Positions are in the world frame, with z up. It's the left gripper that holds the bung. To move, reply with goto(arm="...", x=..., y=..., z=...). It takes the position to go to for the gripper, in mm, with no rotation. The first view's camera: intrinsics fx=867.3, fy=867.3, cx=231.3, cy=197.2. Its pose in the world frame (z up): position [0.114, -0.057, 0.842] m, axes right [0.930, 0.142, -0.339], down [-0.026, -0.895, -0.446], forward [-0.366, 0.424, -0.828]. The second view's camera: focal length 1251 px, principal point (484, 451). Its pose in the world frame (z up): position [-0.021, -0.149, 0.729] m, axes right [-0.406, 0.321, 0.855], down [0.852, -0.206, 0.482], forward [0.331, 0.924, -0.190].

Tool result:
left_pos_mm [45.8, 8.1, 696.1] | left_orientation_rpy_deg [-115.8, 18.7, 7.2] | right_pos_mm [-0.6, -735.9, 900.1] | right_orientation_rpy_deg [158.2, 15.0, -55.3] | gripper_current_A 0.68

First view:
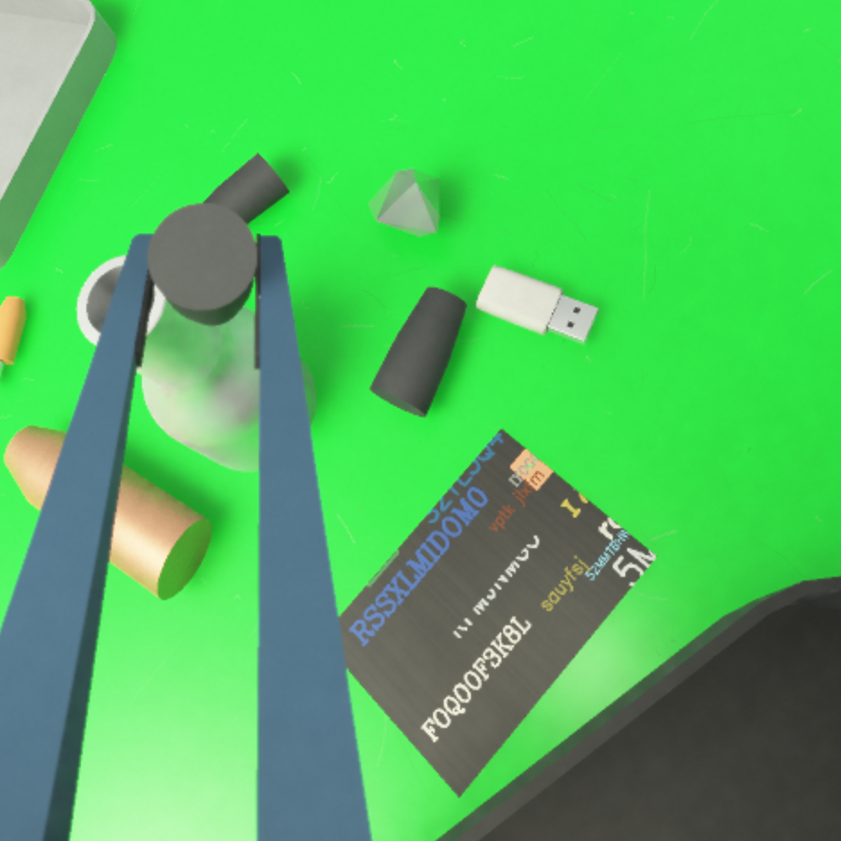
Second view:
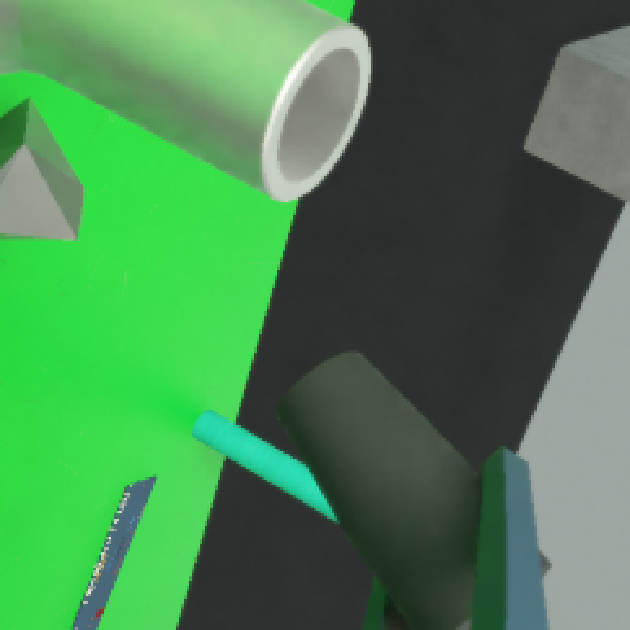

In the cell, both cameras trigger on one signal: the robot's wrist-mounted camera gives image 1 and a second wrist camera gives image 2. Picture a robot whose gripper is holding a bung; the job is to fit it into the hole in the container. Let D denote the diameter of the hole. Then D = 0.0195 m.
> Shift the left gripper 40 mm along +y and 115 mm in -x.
goto(arm="left", x=-69.2, y=48.1, z=696.1)

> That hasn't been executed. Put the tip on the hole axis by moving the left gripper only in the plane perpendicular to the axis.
goto(arm="left", x=13.4, y=12.0, z=696.1)

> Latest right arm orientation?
[158.2, 15.0, -55.3]
